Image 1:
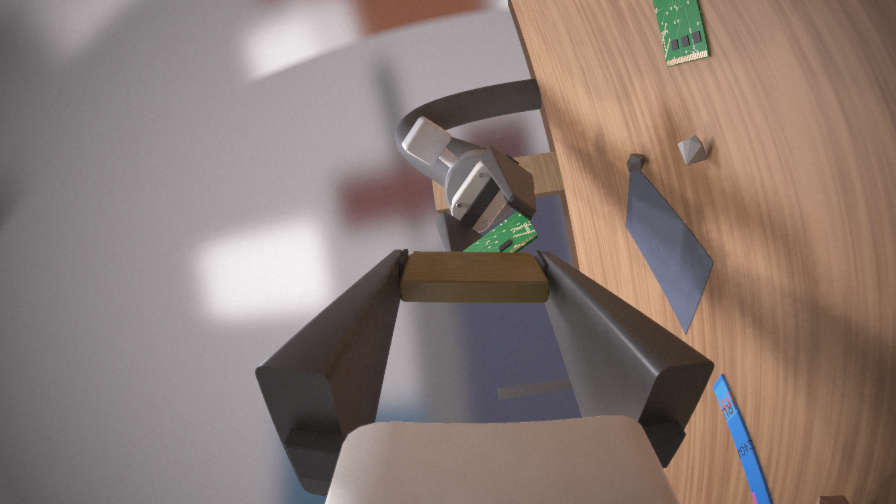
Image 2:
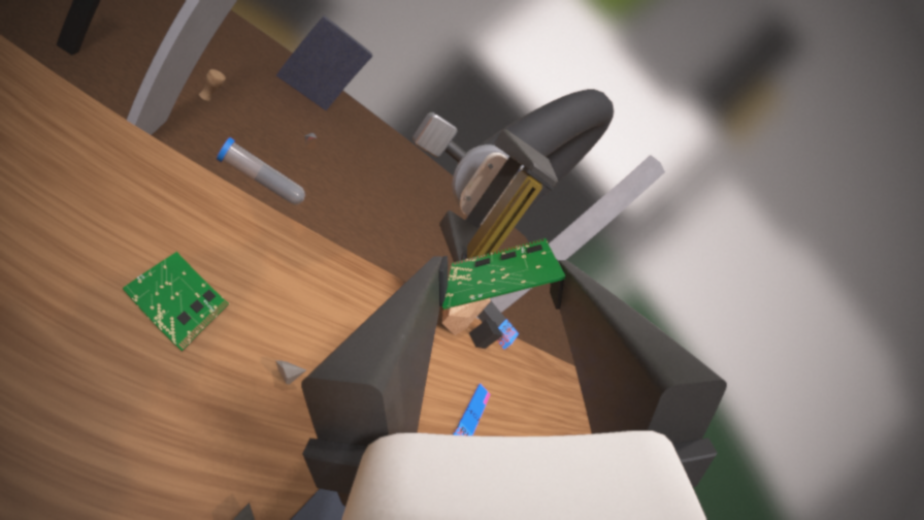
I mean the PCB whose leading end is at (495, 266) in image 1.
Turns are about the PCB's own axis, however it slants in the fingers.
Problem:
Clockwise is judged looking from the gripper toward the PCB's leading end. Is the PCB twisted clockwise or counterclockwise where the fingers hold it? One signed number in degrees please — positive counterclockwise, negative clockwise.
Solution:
17
